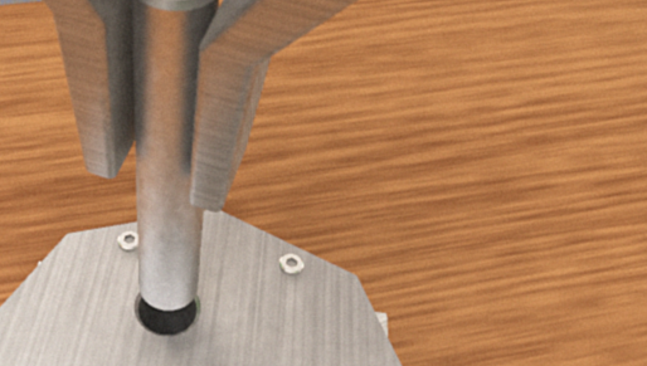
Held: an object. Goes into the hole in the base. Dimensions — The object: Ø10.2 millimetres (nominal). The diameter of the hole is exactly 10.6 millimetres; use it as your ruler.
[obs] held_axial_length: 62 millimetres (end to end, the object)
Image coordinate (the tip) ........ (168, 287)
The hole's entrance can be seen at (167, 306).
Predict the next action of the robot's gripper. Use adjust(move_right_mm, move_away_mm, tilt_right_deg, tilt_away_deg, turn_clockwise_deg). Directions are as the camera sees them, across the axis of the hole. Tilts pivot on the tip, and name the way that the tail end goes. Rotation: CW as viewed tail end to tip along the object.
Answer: adjust(0.0, 0.0, 0, 0, 0)
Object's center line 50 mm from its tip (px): (174, 59)
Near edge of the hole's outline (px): (166, 333)
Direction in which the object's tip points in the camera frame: [-0.02, 0.72, 0.69]

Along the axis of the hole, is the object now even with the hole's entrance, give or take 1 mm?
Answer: No
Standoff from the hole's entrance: 6 mm
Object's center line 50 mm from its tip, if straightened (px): (176, 58)
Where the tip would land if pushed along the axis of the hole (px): (167, 306)
